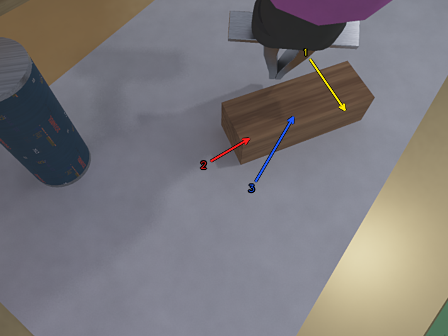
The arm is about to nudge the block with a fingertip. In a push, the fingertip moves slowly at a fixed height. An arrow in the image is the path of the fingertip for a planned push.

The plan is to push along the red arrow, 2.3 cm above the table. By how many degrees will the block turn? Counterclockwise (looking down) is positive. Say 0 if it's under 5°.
0

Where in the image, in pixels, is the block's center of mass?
(295, 111)

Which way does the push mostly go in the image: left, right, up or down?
right

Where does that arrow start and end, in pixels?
From (211, 160) to (248, 139)
